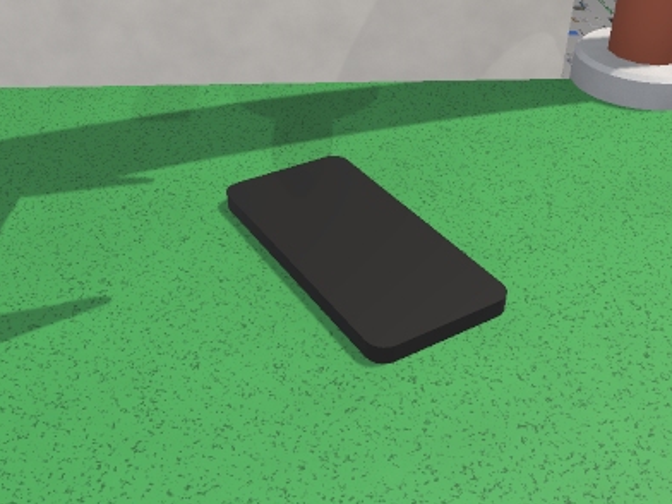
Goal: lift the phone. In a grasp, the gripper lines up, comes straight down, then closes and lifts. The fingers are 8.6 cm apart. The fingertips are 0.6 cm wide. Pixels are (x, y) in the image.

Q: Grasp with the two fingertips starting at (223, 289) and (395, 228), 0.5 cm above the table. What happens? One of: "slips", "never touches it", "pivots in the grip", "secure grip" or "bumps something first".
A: bumps something first
